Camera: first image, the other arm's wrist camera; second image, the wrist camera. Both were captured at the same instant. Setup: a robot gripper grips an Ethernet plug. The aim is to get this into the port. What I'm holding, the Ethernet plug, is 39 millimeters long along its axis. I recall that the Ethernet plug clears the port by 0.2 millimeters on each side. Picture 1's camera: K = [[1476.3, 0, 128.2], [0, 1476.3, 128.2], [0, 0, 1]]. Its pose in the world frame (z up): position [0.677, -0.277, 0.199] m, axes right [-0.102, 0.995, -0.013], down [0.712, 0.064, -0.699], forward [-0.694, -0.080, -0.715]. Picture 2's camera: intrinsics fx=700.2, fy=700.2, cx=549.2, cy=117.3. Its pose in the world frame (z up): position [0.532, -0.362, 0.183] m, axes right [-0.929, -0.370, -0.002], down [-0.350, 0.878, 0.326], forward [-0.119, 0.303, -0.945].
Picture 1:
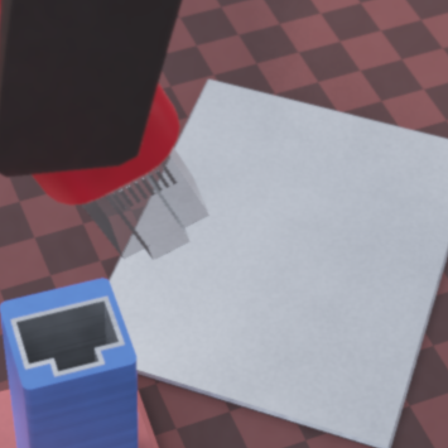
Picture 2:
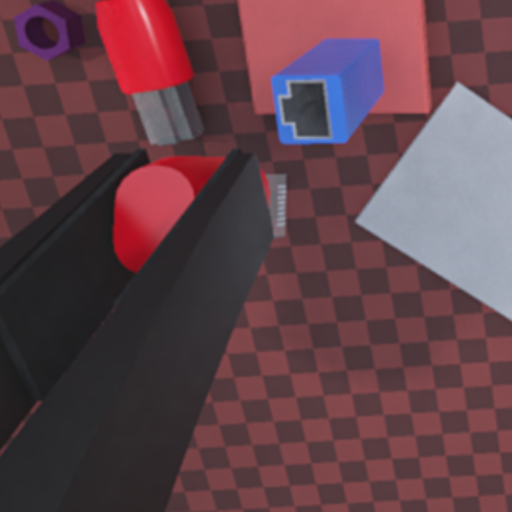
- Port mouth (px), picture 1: (67, 332)
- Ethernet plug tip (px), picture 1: (159, 218)
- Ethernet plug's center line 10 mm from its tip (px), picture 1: (127, 173)
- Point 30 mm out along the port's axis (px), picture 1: (56, 177)
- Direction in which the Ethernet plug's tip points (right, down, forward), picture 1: [0.39, 0.57, 0.73]
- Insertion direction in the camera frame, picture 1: [0.01, 0.70, 0.72]
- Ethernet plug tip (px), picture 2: (268, 204)
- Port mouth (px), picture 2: (309, 109)
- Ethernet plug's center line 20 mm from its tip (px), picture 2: (218, 211)
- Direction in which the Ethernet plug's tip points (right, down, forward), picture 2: [0.00, 0.07, 1.00]
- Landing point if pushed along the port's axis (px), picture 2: (305, 161)
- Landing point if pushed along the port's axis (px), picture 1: (159, 324)
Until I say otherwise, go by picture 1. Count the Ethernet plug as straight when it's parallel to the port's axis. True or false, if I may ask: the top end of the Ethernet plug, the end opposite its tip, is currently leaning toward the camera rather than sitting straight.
True
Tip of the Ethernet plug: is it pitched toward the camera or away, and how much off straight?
Away, 6°
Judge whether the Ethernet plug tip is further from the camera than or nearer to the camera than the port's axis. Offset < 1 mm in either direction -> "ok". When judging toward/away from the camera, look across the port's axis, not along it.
ok
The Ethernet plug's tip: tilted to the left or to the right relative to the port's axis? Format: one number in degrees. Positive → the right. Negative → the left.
22
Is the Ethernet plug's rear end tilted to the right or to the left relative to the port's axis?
Left
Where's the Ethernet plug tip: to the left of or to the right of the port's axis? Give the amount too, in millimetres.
12.0 mm right
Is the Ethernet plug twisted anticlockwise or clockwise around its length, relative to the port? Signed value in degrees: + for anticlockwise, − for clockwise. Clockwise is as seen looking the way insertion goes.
-1
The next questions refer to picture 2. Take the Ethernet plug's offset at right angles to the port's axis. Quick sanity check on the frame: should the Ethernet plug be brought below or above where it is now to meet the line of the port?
Above
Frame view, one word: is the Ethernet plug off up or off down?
down
